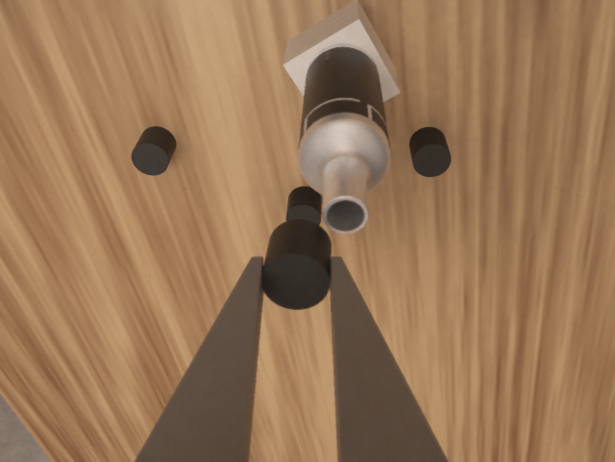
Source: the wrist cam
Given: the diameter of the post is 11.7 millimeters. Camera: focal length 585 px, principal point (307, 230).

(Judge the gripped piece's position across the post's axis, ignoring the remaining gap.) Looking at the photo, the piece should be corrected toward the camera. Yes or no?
Yes
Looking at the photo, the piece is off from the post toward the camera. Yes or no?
No
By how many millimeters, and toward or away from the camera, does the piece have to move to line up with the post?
6.9 mm toward the camera.
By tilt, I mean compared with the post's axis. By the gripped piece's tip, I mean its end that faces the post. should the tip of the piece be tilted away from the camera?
no
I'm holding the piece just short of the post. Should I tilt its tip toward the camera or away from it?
Toward the camera.
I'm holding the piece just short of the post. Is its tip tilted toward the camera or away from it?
Away from the camera.
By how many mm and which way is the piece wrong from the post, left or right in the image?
11.3 mm left
